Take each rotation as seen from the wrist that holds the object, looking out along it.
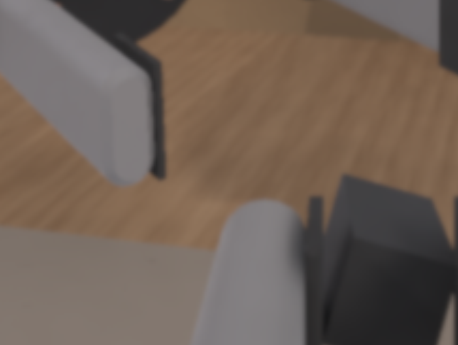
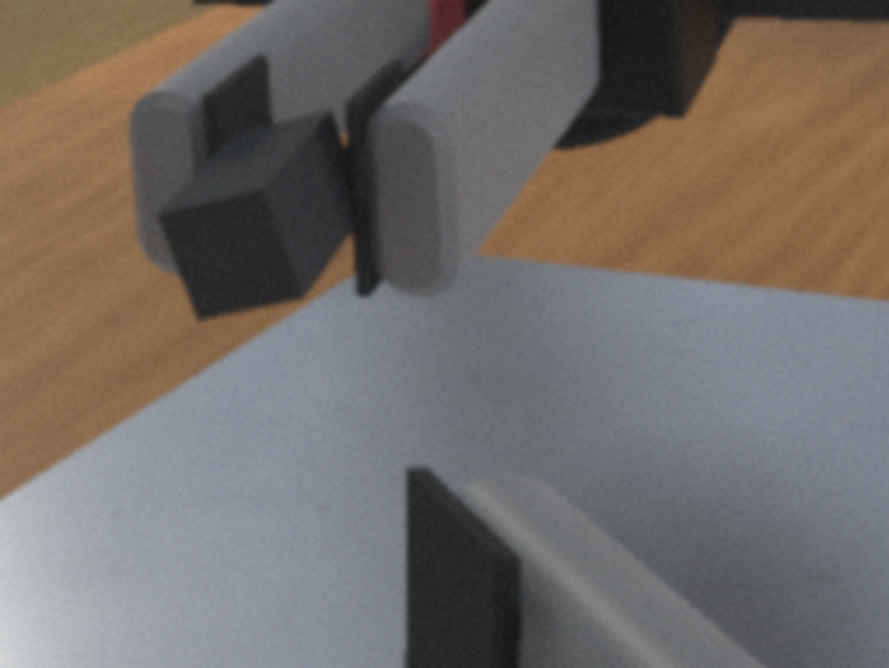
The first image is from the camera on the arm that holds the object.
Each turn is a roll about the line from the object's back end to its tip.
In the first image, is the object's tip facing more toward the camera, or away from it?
Away
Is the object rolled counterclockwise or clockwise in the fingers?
Clockwise
